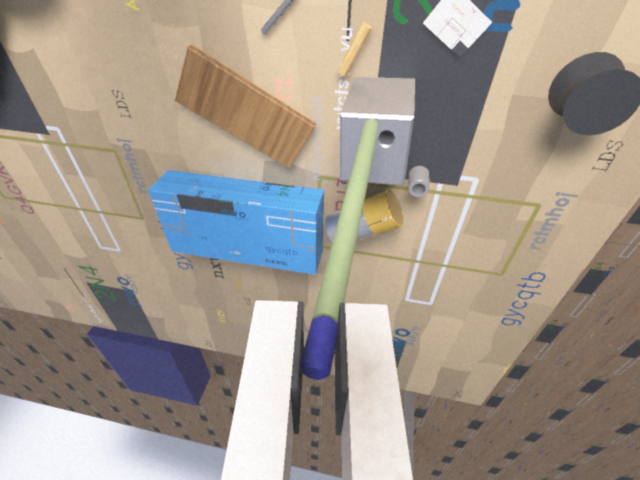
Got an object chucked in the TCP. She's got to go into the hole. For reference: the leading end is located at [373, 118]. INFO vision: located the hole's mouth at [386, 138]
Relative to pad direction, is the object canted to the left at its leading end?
No
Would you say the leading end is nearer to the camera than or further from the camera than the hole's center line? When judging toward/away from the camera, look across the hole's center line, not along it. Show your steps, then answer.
Leading end at [373, 118], hole at [386, 138]
Gap along the axis ≈ 8.9 mm
Pushed straight in, it lands at [374, 111]
Its miss has a component of 25.0 px nearer to the camera
Scale that way ≈ 1.68 px/mm
Offset = 25.0 / 1.68 = 14.9 mm
=> Nearer
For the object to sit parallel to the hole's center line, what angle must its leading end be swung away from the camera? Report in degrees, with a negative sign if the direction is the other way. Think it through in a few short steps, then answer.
If it were straight, the object would be seen about 23° from end-on
It's seen about 23° from end-on
Its rear end leans 23 - 23 = 0°
=> 0
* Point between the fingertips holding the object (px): [320, 329]
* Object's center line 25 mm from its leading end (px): [368, 138]
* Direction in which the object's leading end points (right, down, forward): [0.20, -0.66, 0.72]
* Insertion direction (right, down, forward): [0.20, -0.66, 0.72]
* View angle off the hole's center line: 26 deg
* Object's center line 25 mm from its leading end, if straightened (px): [368, 138]
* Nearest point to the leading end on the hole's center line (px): [385, 145]
